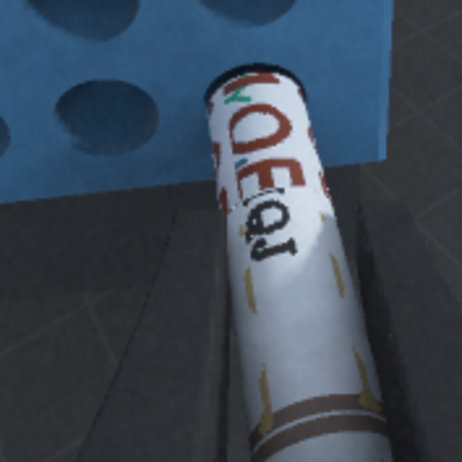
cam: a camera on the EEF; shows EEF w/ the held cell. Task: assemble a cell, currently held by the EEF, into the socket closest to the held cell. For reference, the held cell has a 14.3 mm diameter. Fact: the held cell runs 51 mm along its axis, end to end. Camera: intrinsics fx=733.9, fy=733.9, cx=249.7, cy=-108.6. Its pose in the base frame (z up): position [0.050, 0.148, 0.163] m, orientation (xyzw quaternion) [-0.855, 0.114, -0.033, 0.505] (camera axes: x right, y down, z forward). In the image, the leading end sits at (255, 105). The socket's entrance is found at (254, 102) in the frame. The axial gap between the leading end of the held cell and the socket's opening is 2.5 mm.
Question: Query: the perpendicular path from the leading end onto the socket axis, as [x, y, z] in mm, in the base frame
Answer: [0.1, 0.0, -2.0]

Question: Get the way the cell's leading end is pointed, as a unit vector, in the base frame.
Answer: [0.09, 0.99, 0.05]

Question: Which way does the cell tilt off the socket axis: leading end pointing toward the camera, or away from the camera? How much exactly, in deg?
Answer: Toward, 3.1 degrees

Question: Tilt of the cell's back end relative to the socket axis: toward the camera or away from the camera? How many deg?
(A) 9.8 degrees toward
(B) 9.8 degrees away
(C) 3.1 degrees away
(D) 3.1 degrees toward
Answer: C

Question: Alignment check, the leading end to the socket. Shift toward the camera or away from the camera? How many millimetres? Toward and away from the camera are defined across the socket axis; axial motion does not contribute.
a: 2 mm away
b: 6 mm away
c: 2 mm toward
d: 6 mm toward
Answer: a

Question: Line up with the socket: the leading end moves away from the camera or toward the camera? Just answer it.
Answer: Away

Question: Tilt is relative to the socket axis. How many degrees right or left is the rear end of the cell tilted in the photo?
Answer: 3.1° right.
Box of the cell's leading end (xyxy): [207, 70, 301, 137]
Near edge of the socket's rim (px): (249, 63)
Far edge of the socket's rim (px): (259, 139)
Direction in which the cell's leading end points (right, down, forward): [-0.15, -0.52, 0.84]
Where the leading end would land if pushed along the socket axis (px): (253, 93)
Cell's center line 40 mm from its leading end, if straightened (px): (290, 393)
